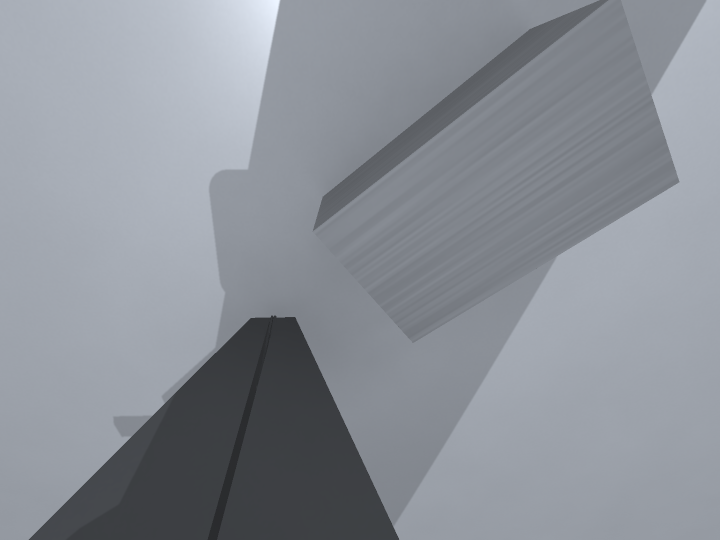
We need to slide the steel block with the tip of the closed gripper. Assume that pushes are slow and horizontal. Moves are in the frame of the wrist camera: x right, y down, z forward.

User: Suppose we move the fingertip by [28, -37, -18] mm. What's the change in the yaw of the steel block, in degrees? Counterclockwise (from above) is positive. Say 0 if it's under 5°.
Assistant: -13
